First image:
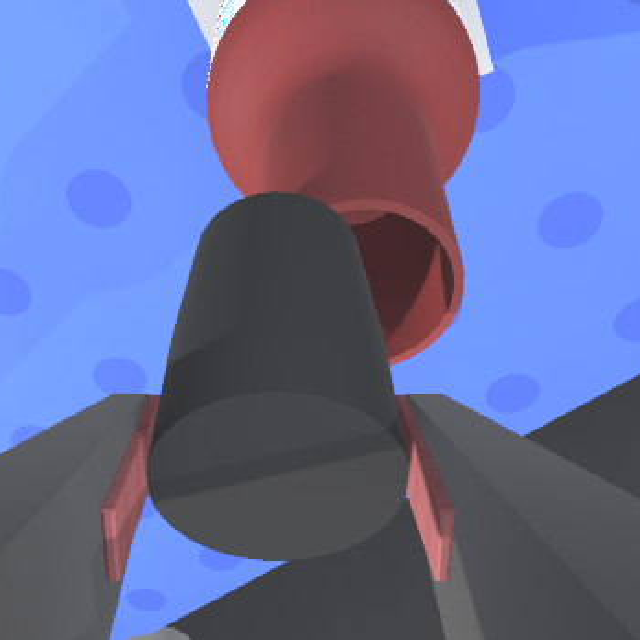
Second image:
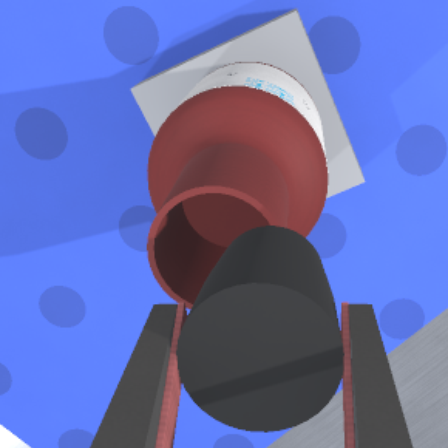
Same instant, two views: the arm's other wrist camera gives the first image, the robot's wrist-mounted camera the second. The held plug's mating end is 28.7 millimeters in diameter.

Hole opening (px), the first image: (359, 292)
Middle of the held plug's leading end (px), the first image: (277, 264)
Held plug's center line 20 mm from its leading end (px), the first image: (277, 353)
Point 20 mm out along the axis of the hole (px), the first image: (368, 378)
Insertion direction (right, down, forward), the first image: [0.01, -0.72, 0.70]
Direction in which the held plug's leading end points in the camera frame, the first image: [0.00, -0.74, 0.68]
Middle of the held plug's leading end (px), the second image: (271, 276)
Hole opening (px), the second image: (216, 253)
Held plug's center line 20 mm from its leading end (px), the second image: (267, 310)
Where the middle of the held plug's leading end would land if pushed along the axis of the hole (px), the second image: (271, 275)
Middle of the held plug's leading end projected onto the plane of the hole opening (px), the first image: (277, 262)
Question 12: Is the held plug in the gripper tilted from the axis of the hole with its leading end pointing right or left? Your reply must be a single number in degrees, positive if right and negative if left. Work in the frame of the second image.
1
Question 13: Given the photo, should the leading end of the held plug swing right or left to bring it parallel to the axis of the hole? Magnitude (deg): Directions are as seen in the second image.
1 deg left
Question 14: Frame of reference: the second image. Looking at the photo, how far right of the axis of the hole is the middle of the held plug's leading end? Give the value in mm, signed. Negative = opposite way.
14
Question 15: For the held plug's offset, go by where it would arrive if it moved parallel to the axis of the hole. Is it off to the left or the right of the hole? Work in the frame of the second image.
right
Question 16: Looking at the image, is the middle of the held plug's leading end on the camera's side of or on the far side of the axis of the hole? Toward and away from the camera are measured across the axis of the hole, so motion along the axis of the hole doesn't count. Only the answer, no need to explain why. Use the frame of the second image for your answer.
Far side
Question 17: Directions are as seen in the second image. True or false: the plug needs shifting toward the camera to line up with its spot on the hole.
True
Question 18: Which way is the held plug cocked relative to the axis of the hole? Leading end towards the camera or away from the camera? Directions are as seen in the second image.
Away
